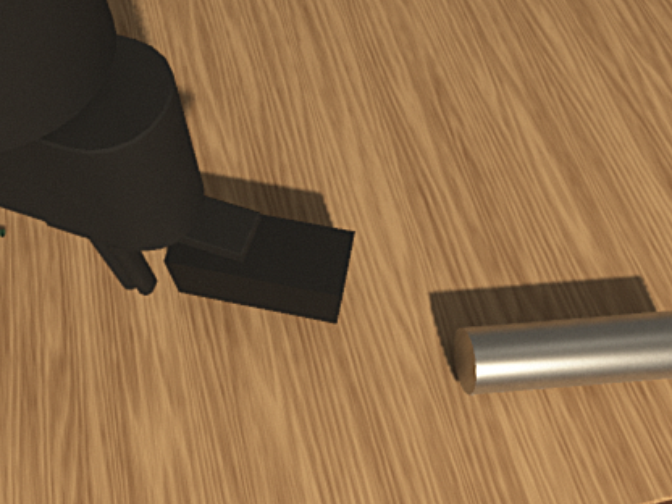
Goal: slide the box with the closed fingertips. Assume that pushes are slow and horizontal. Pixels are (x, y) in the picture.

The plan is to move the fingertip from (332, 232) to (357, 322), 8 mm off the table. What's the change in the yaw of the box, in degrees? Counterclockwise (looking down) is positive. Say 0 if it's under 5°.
-32

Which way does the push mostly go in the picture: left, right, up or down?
down
